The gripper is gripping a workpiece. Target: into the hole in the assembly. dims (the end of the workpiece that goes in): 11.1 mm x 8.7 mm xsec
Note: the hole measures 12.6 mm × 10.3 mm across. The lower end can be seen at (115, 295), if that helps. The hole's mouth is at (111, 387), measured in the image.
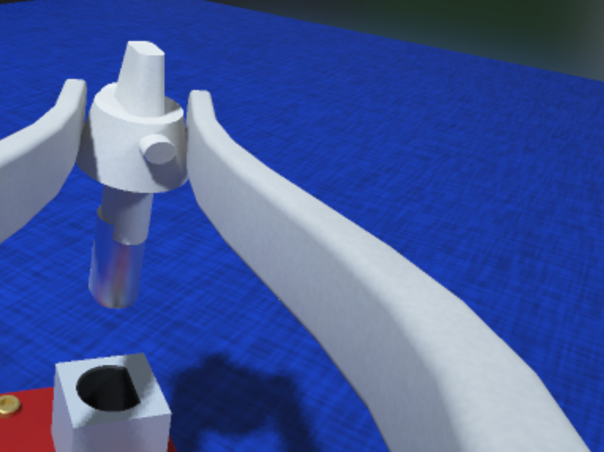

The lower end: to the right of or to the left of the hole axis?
left
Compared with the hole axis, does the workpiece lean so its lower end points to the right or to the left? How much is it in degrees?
2° left
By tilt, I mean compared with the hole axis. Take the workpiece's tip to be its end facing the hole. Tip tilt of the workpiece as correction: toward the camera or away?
As correction, the tip should be tilted 2° toward the camera.
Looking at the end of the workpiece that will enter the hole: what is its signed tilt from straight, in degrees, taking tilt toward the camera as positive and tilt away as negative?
-2°
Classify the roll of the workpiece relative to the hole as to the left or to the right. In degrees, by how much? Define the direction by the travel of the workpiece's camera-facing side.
3° right
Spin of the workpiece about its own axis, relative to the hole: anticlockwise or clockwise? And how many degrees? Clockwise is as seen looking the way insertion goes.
3° anticlockwise
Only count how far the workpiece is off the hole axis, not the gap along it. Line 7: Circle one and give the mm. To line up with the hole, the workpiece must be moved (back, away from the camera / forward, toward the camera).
Forward, toward the camera, 12.5 mm
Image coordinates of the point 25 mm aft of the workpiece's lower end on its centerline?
(128, 184)
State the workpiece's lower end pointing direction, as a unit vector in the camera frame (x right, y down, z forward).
[-0.13, 0.94, 0.32]
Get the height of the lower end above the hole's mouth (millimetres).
12.4
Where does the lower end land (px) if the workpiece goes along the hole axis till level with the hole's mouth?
(110, 347)
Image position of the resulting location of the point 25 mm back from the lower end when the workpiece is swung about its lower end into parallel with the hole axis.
(124, 182)
